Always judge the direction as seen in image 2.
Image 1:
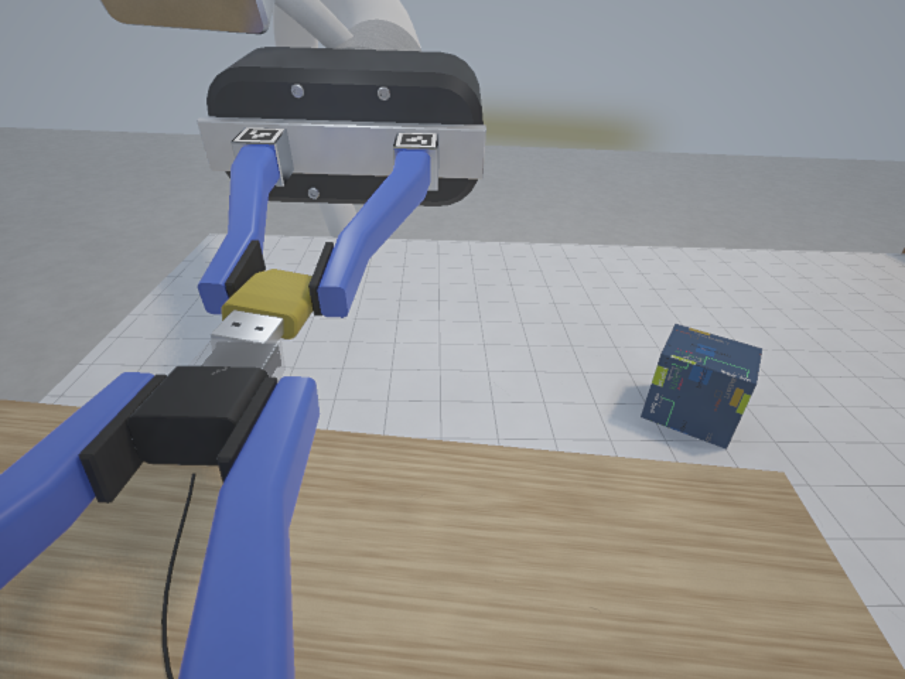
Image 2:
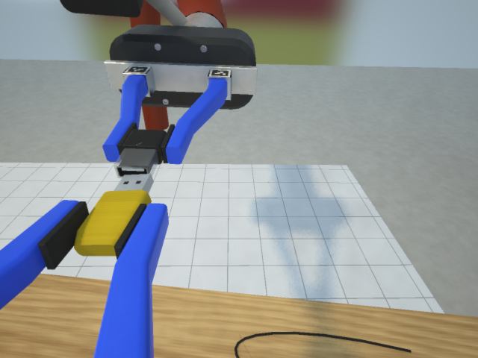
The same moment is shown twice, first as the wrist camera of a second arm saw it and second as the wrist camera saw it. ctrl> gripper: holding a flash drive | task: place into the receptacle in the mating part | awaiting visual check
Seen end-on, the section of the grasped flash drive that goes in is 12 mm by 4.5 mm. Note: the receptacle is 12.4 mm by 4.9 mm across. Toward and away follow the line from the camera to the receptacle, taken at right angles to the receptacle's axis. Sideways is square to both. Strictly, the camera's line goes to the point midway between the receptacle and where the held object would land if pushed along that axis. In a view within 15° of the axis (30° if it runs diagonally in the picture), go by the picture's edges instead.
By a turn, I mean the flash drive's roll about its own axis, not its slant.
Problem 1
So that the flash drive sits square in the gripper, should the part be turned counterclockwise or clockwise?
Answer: Clockwise

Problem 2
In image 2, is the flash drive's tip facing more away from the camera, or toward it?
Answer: Away

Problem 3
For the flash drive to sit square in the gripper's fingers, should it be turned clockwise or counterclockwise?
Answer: Clockwise
